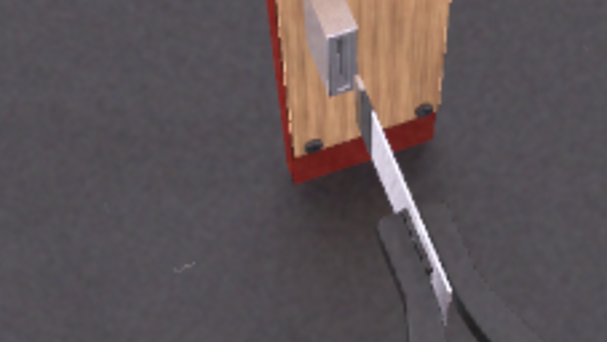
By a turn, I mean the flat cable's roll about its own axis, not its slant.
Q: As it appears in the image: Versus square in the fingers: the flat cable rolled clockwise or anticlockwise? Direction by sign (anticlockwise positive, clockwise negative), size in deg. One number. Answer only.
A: 0
